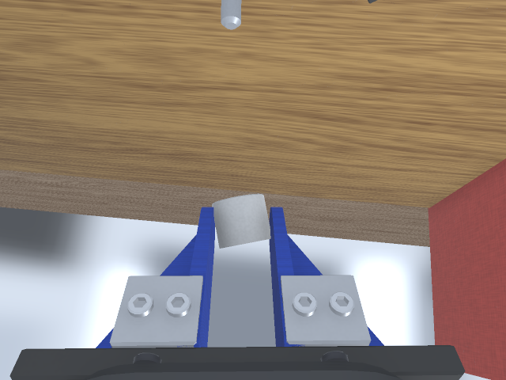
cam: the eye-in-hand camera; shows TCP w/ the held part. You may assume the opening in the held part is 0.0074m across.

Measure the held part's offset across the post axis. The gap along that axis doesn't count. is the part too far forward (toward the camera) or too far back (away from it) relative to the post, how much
too far forward, 2.7 mm
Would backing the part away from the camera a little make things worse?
No
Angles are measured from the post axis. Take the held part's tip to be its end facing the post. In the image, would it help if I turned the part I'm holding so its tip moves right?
Yes
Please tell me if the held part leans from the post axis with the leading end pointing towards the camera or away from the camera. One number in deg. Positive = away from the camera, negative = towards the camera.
-0.8
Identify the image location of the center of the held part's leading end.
[237, 199]
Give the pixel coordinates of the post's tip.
[231, 26]
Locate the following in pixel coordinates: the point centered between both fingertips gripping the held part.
[242, 215]
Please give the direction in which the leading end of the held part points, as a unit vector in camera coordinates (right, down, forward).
[-0.19, -0.97, 0.12]
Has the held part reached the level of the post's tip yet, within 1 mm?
No
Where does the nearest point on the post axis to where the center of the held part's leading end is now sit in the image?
[229, 200]
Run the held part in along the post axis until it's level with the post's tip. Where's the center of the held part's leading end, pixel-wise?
[238, 21]
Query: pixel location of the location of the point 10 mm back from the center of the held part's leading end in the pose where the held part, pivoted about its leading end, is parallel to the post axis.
[237, 231]
